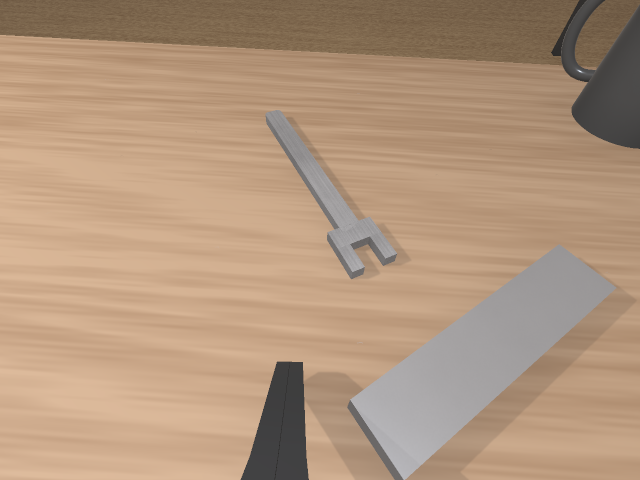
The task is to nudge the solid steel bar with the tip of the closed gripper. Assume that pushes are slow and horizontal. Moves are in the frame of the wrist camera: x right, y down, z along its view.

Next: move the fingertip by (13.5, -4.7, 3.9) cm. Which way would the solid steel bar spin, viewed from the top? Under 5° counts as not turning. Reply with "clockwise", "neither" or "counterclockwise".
neither
